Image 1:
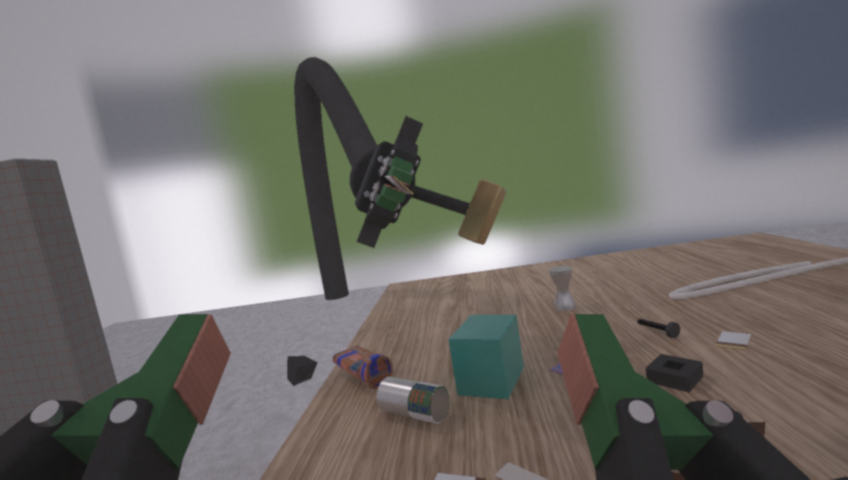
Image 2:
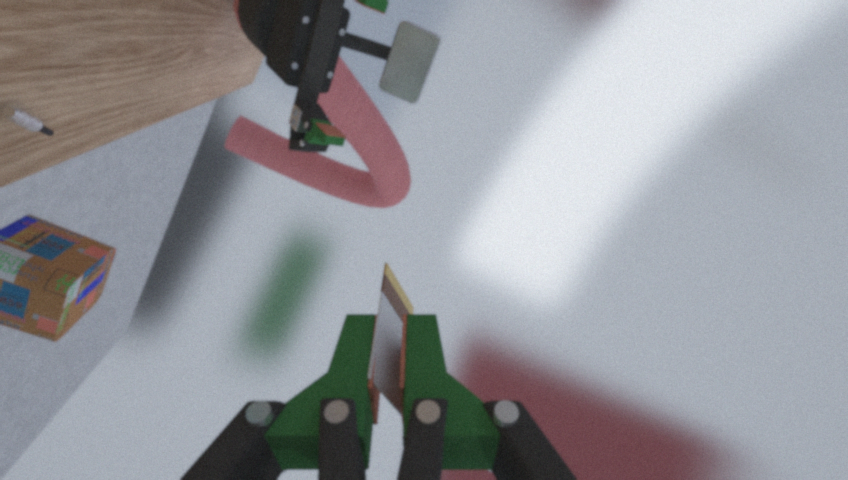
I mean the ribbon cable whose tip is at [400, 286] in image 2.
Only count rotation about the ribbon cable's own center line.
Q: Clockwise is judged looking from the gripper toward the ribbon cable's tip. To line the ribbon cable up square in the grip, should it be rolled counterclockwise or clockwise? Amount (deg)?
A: clockwise, 19.7°
